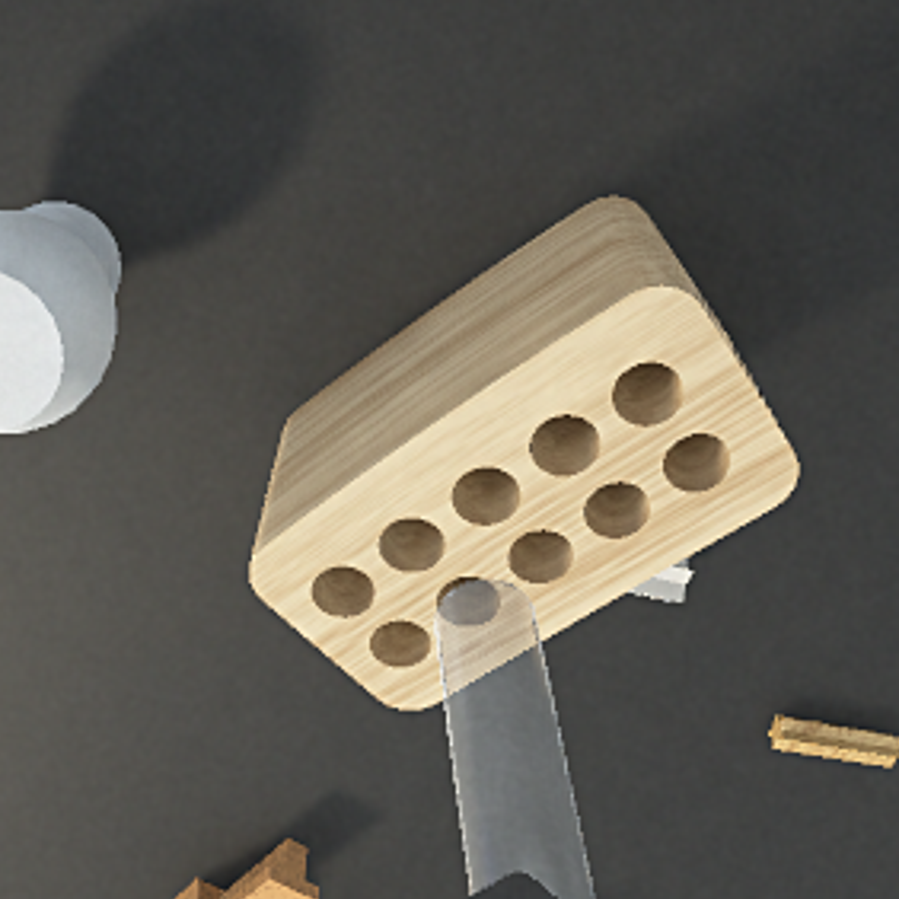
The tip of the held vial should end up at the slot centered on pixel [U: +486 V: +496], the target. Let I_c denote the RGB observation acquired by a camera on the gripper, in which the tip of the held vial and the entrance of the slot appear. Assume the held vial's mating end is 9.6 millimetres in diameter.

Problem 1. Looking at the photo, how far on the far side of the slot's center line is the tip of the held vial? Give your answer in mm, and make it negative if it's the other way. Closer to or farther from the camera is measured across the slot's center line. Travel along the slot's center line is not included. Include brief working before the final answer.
Tip at [483, 610], slot at [486, 496]
Gap along the axis ≈ 77.0 mm
Pushed straight in, it lands at [466, 309]
Its miss has a component of 188.2 px closer to the camera
Scale that way ≈ 5.23 px/mm
Offset = 188.2 / 5.23 = 36.0 mm
Answer: -36.0

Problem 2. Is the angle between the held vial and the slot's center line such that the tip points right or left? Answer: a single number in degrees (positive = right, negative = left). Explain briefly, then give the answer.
Tip at [483, 610]
20 mm back along its center line: [512, 784]
If it were straight, that would be at [493, 763]
The difference has a component of 17.8 px right
At about 11.99 px/mm, that's 17.8 / 11.99 = 1.5 mm
Its back end leans asin(1.5 / 20) = 4° that way, so its tip points left
Answer: -4

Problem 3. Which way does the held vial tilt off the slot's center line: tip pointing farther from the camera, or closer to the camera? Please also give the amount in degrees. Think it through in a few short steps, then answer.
Tip at [483, 610]
20 mm back along its center line: [512, 784]
If it were straight, that would be at [493, 763]
The difference has a component of 25.3 px farther from the camera
At about 8.03 px/mm, that's 25.3 / 8.03 = 3.2 mm
Its back end leans asin(3.2 / 20) = 9° that way, so its tip points closer to the camera
Answer: closer, 9°
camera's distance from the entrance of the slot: 18.2 cm
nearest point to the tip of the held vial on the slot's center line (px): [513, 841]
